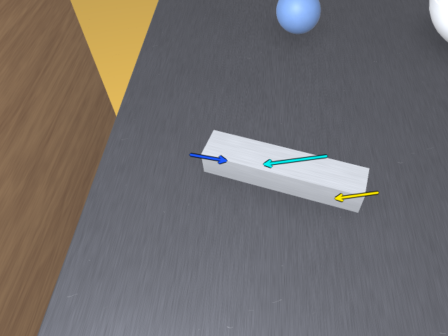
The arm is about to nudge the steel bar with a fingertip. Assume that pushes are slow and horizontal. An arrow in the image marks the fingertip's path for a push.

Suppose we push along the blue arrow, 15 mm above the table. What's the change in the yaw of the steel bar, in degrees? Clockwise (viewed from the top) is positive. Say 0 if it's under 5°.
0
